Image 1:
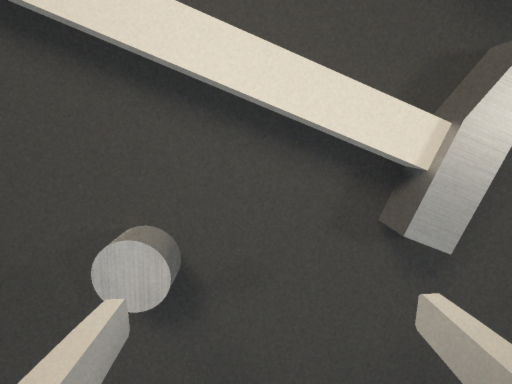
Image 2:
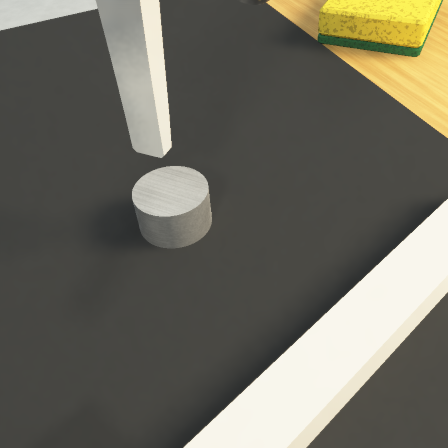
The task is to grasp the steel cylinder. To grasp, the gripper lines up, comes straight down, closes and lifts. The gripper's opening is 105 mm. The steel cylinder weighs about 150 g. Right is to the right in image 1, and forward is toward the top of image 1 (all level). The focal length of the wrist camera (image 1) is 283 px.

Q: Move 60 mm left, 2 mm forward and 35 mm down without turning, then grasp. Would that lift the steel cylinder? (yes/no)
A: yes

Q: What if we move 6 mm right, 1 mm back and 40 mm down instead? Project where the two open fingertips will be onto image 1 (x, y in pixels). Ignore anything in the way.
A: (174, 267) and (382, 264)

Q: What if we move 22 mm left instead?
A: (64, 315) and (356, 310)

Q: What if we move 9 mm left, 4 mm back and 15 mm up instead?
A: (78, 358) and (414, 350)

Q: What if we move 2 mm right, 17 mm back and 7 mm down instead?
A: (143, 340) and (405, 335)
